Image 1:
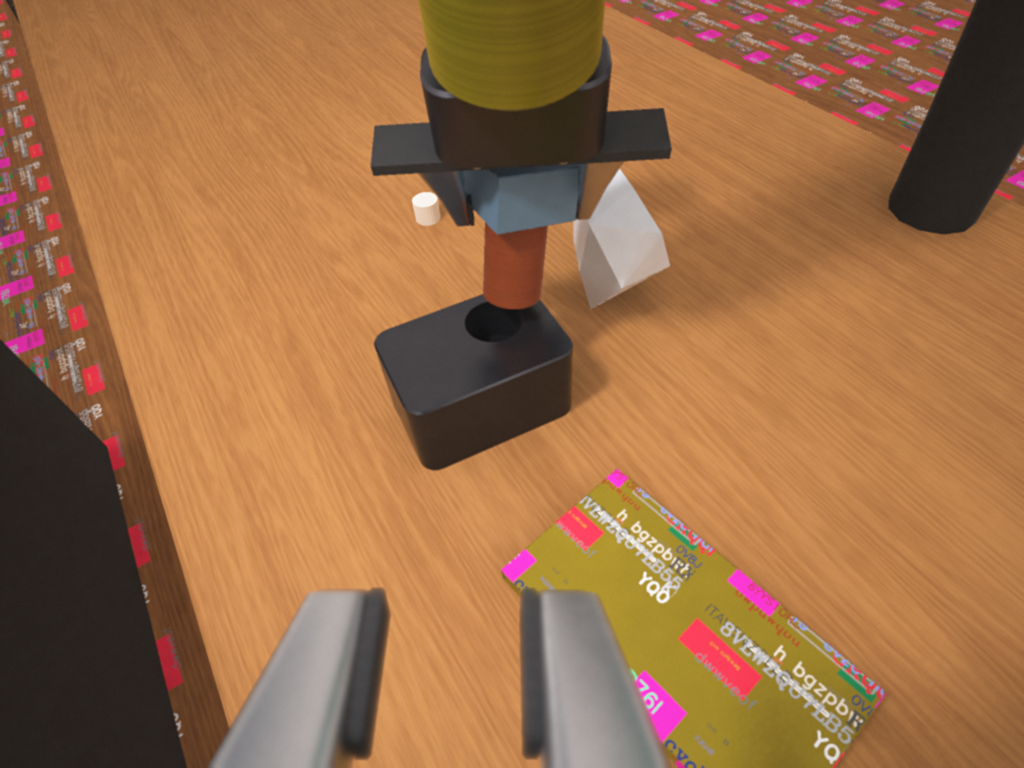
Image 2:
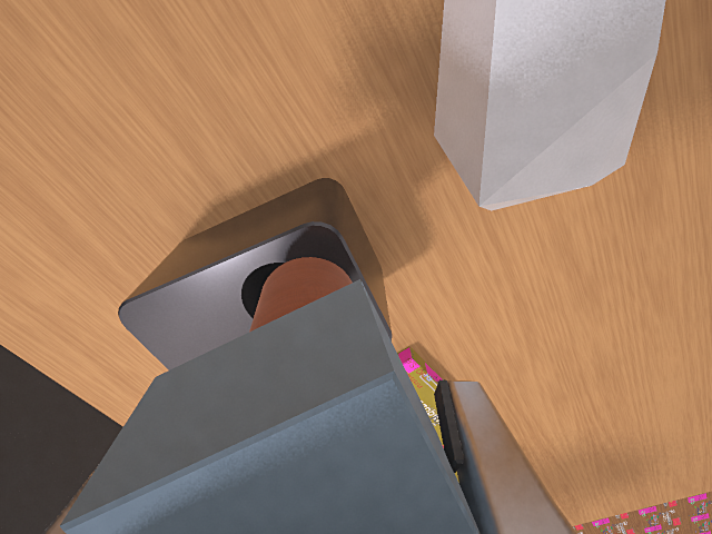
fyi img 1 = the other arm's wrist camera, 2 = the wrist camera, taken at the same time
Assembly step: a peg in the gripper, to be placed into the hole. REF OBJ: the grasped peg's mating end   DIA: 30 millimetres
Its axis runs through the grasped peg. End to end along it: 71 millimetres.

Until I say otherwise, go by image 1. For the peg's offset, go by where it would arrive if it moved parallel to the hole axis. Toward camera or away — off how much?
7.0 mm away from the camera.
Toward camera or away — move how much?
7.0 mm toward the camera.
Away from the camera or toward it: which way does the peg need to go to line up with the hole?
toward
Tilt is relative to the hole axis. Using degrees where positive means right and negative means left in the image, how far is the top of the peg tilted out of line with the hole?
7°
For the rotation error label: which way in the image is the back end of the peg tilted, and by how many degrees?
Right, 7°
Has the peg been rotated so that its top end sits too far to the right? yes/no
yes
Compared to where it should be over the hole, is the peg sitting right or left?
right
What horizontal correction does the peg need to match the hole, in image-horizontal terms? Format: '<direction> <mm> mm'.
left 10.8 mm
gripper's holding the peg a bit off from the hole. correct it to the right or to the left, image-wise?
to the left
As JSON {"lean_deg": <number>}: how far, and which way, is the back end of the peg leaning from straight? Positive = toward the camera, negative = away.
{"lean_deg": -10}
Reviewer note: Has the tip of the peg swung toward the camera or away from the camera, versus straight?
The tip has swung 10° toward the camera.
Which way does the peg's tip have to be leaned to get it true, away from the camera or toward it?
Away
